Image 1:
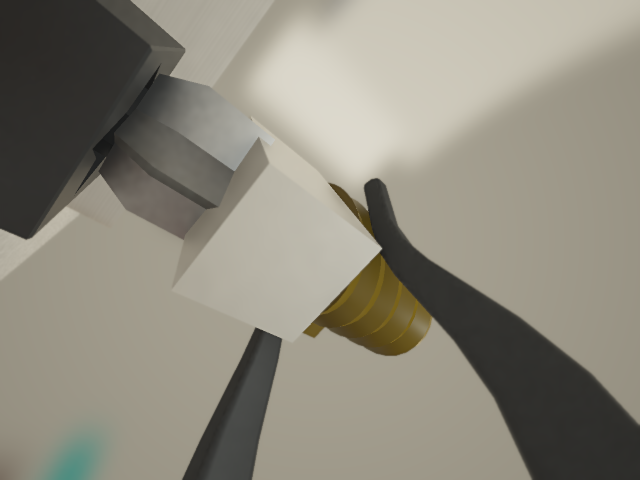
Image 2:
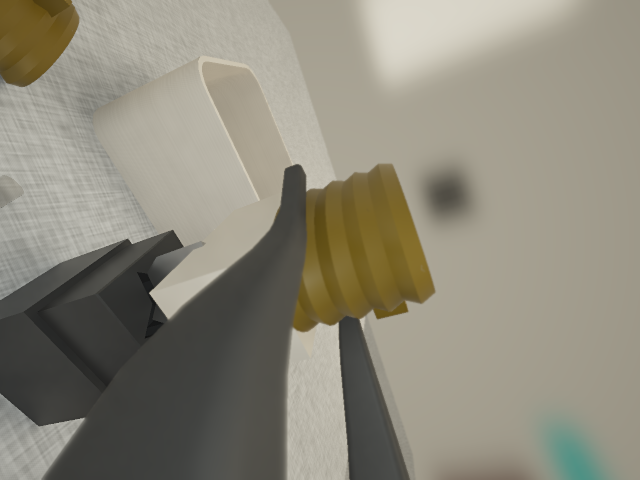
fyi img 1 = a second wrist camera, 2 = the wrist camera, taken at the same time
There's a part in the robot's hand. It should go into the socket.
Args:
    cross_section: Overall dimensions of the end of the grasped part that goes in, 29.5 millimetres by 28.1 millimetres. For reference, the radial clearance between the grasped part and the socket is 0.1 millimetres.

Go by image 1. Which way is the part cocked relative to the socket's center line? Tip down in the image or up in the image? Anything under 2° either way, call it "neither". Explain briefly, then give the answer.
Tip at [132, 121]
50 mm back along its center line: [321, 246]
If it were straight, that would be at [317, 248]
The difference has a component of 3.8 px up in the image
At about 3.7 px/mm, that's 3.8 / 3.7 = 1.0 mm
Its back end leans asin(1.0 / 50) = 1° that way, so its tip points down in the image
Final answer: neither
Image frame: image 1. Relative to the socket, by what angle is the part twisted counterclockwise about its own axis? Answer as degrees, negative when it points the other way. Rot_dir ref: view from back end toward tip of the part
-1
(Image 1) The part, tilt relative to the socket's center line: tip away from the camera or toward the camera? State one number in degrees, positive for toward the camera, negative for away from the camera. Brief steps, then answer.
If it were straight, the part would be seen about 85° from end-on
It's seen about 84° from end-on
Its back end leans 85 - 84 = 1° toward the camera, so its tip points away from the camera
Final answer: -1
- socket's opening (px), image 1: [122, 127]
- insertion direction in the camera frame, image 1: [-0.70, -0.50, -0.50]
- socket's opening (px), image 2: [174, 301]
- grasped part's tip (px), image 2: [174, 295]
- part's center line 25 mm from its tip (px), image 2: [242, 273]
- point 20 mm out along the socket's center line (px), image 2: [228, 286]
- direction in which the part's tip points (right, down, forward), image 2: [-0.92, 0.30, 0.26]
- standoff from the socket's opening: 0.6 mm
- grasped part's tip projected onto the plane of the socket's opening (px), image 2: [172, 295]
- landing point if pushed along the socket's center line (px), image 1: [129, 119]
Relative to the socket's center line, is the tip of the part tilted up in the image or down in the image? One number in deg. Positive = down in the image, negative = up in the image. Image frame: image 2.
1
